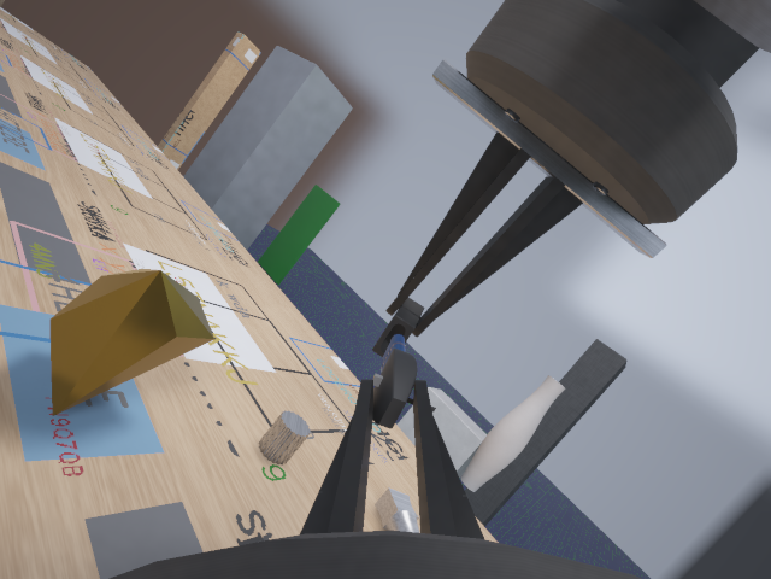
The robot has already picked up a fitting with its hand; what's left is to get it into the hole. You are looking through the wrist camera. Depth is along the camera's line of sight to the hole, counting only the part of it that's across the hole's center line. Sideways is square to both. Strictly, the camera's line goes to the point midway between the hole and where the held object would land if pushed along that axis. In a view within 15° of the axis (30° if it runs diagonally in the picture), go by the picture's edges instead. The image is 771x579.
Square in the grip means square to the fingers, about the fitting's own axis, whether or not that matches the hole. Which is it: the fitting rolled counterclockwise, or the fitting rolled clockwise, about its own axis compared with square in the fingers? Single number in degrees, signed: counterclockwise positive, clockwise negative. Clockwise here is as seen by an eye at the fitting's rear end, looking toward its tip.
-22.7

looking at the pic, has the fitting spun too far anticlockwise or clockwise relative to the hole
anticlockwise

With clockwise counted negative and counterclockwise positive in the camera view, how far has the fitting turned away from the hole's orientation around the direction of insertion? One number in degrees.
+6.7°

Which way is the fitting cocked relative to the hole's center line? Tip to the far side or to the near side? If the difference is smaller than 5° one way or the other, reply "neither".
neither
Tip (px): (393, 349)
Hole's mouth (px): (392, 339)
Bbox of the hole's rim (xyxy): [380, 324, 405, 354]
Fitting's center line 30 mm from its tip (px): (392, 407)
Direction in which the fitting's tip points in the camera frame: [0.03, -0.39, 0.92]
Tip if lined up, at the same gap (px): (387, 348)
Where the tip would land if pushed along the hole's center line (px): (398, 340)
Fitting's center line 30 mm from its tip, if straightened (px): (368, 394)
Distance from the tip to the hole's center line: 1.9 mm
